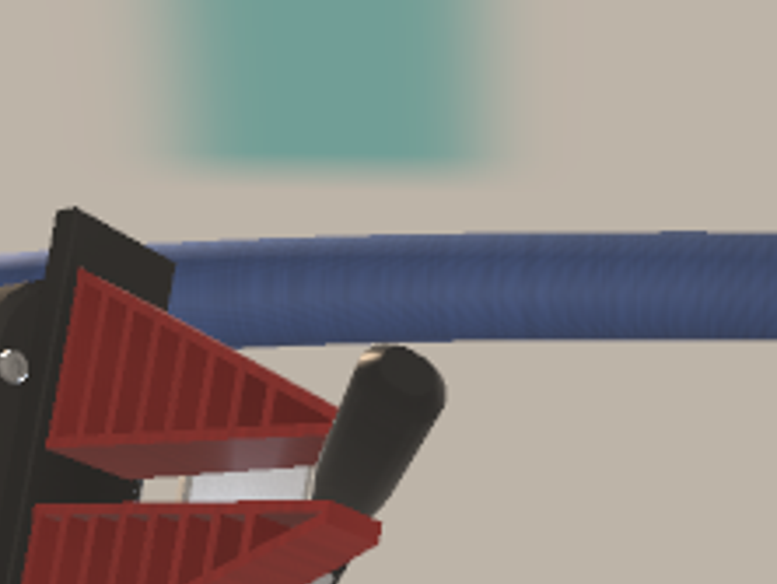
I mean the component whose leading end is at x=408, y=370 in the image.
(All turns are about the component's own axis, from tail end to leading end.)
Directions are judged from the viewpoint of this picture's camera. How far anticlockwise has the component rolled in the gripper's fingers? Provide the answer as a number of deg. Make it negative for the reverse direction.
-20

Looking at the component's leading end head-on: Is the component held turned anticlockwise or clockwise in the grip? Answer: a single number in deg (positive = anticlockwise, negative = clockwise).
-20

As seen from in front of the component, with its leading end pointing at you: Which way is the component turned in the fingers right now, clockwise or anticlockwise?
clockwise
